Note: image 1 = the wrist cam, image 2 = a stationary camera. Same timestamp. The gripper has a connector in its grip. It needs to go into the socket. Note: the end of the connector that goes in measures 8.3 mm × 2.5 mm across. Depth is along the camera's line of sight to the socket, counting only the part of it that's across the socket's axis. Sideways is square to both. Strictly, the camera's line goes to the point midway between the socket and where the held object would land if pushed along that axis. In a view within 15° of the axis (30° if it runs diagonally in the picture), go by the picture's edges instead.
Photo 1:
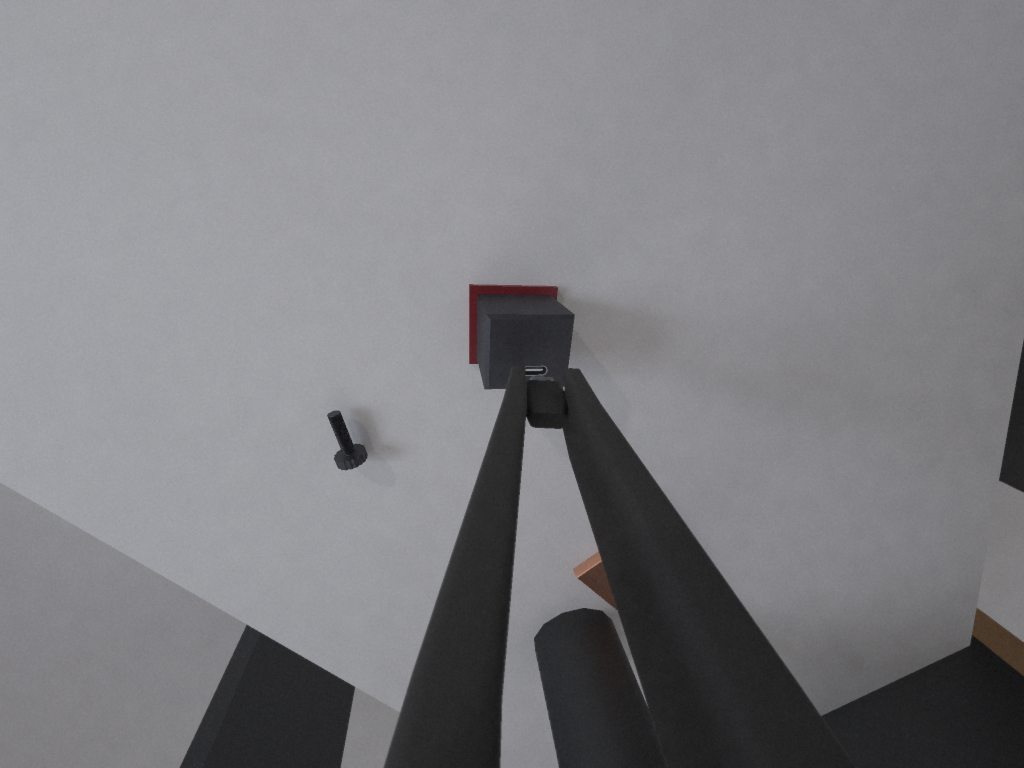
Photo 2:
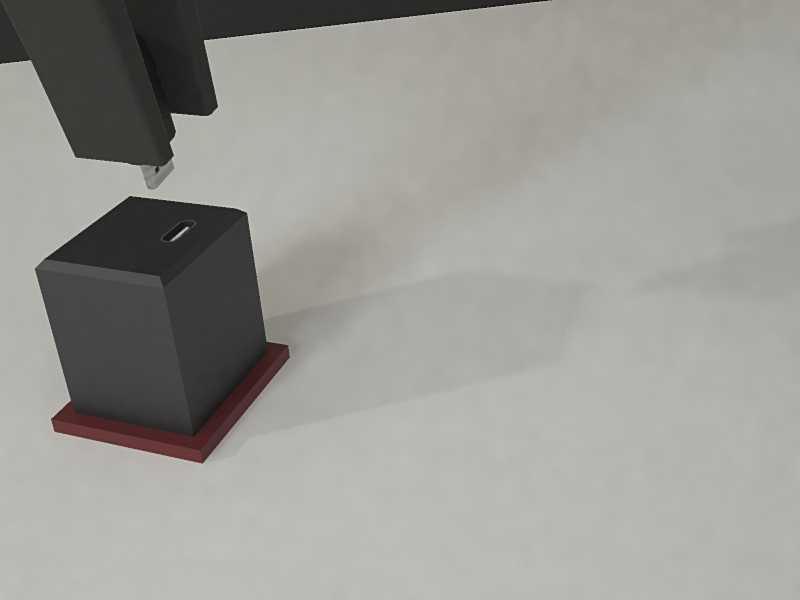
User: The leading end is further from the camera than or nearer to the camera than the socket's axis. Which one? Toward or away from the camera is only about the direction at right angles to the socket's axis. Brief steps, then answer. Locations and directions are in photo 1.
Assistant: Photo 1: leading end at x=541, y=379, socket at x=534, y=370
Photo 2: leading end at x=161, y=178, socket at x=178, y=230
Let g be the gap along the axis, d the offset away from photo 1's camera, and s the offset to the right in photo 1
s ≈ 0.5 mm
In photo 1 it looks 3.9 mm out along the axis: 0.45 g + 0.89 d = 3.9
In photo 2 it looks 10.7 mm out along the axis: 0.9 g - 0.03 d + 0.43 s = 10.7
Solving: g = 11.6 mm, d = -1.5 mm
Answer: Nearer
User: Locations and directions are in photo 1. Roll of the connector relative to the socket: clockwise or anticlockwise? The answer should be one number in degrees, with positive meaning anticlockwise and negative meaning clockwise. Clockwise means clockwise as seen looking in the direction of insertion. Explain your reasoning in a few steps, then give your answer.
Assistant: Across its leading end, its midline runs from x=529, y=379 to x=553, y=380
Matched to the socket, that would run from x=529, y=379 to x=553, y=380
So it's rolled about 0°
Answer: 0
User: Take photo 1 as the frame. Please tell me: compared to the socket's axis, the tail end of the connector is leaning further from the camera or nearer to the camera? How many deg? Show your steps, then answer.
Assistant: Leading end at x=541, y=379
20 mm back along its center line: x=545, y=407
If it were straight, that would be at x=557, y=407
The difference has a component of 5.2 px nearer to the camera
At about 2.82 px/mm, that's 5.2 / 2.82 = 1.8 mm
Its tail end leans asin(1.8 / 20) = 5° that way, so its leading end points further from the camera
Answer: Nearer, 5°
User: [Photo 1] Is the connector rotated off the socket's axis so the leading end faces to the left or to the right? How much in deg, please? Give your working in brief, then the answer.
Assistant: Leading end at x=541, y=379
20 mm back along its center line: x=545, y=407
If it were straight, that would be at x=557, y=407
The difference has a component of 10.3 px to the left
At about 3.34 px/mm, that's 10.3 / 3.34 = 3.1 mm
Its tail end leans asin(3.1 / 20) = 9° that way, so its leading end points to the right
Answer: Right, 9°
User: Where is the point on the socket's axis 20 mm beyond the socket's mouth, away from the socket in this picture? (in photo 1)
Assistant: x=548, y=394
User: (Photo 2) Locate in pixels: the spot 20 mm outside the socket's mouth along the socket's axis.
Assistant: x=160, y=137
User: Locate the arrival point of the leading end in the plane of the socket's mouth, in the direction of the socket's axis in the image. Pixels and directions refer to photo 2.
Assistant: x=171, y=230
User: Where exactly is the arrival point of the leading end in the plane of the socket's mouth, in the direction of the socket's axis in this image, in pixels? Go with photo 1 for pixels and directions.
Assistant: x=534, y=367
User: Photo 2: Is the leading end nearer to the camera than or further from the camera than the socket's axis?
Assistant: Further
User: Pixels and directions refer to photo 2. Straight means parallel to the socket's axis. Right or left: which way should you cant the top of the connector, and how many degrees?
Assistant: Right, 6 degrees
